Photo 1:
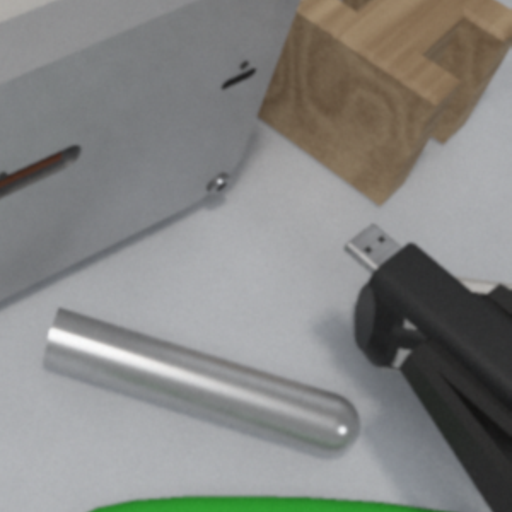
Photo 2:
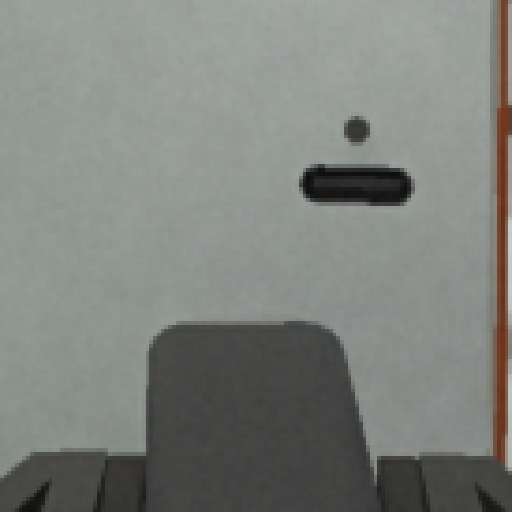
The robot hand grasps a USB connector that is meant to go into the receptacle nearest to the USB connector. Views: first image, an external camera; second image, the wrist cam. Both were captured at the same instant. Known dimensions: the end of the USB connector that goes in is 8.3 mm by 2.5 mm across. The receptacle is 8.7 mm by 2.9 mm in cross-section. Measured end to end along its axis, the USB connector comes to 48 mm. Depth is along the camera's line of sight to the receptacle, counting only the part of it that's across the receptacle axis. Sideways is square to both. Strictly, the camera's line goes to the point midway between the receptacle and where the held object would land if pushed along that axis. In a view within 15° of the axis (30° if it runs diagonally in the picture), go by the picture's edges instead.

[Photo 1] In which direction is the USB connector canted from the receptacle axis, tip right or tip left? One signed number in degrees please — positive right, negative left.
-7

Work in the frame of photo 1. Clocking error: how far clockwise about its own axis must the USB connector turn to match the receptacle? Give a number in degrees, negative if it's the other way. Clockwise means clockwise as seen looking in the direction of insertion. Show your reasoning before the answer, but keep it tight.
Across its tip, its midline runs from (343, 247) to (372, 224)
Matched to the receptacle, that would run from (343, 247) to (372, 224)
So it's rolled about 0°
So: 0

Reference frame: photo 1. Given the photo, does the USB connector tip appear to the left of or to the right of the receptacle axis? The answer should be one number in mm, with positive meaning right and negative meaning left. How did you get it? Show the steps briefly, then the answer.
Tip at (358, 236), receptacle at (238, 78)
Gap along the axis ≈ 39.7 mm
Pushed straight in, it lands at (220, 86)
Its miss has a component of 18.6 px left
Scale that way ≈ 5.18 px/mm
Offset = 18.6 / 5.18 = 3.6 mm
So: -3.6

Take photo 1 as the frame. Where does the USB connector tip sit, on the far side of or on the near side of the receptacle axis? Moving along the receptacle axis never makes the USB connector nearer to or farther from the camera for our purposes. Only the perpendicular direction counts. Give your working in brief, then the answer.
Photo 1: tip at (358, 236), receptacle at (238, 78)
Photo 2: tip at (242, 335), receptacle at (356, 185)
Let g be the gap along the axis, d the offset away from photo 1's camera, and s the offset to the right in photo 1
s ≈ -3.6 mm
In photo 1 it looks 34.8 mm out along the axis: 0.91 g + 0.42 d = 34.8
In photo 2 it looks -4.6 mm across the axis (right is positive): 0.76 d + 0.65 s = -4.6
Solving: g = 39.6 mm, d = -3.0 mm
So: near side
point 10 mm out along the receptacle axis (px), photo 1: (271, 113)
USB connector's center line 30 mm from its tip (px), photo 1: (498, 356)
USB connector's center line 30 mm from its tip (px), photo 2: (261, 508)
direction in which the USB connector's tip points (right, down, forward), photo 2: [-0.03, -0.01, 1.00]
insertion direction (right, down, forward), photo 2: [0.10, -0.02, 0.99]
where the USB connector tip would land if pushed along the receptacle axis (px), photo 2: (295, 179)

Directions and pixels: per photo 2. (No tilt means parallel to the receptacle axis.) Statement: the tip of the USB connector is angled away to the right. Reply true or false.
false

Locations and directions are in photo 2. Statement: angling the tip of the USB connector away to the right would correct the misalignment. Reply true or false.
true
